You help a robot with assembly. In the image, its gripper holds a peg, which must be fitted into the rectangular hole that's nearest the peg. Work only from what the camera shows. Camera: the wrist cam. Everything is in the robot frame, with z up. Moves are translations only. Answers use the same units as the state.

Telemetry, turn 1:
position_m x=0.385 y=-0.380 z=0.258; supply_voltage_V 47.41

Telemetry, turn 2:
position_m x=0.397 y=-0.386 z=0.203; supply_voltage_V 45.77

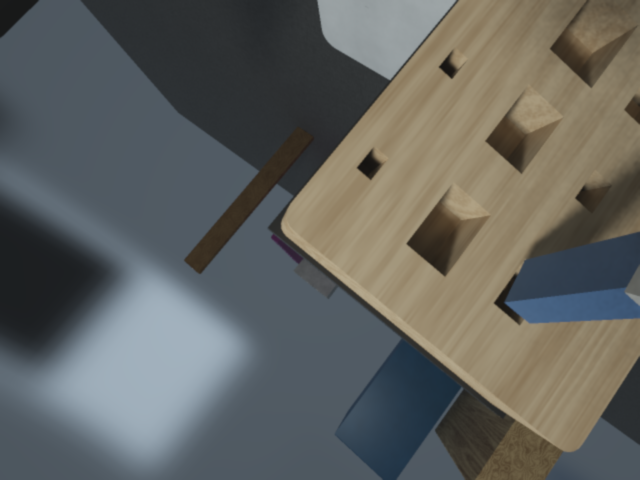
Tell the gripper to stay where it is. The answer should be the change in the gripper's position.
x=0.000 y=0.000 z=0.000
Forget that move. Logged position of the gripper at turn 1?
x=0.385 y=-0.380 z=0.258
